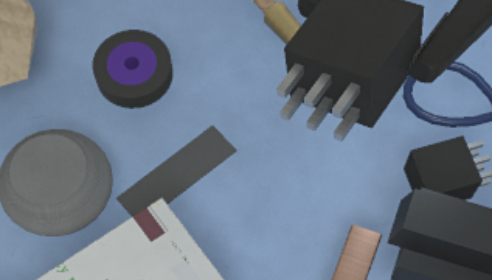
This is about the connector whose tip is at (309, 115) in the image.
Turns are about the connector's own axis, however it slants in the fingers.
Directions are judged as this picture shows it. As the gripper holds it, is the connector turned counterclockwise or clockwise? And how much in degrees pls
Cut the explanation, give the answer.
counterclockwise, 14°
